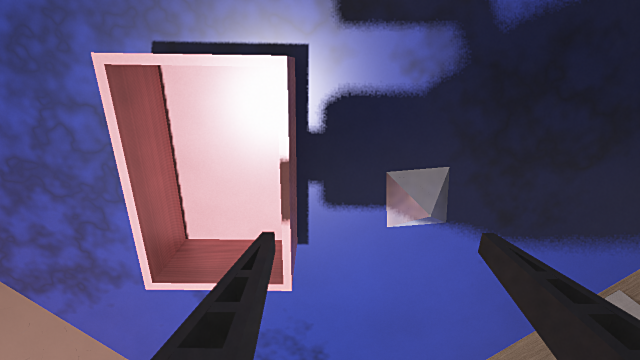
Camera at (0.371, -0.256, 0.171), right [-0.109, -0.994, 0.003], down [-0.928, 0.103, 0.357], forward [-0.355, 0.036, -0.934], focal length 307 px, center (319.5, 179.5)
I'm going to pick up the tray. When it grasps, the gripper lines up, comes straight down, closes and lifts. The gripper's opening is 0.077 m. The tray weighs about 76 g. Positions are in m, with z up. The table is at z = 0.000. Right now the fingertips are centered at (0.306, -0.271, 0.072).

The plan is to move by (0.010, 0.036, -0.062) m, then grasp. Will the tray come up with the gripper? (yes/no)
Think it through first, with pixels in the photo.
Open fingertips: (223, 171) and (362, 172)
Their height above the table: 0.010 m
Way in: clear.
The fingers overlap it by 0.035 m from their tips.
Width at the pads: 0.003 m
Once gripped, the pads press on it head-on.
Weight: about 76 g
Center of mass: (223, 169), 0.035 m horizontally from the middle of where it's gripped
The pads can hold that.
Answer: yes
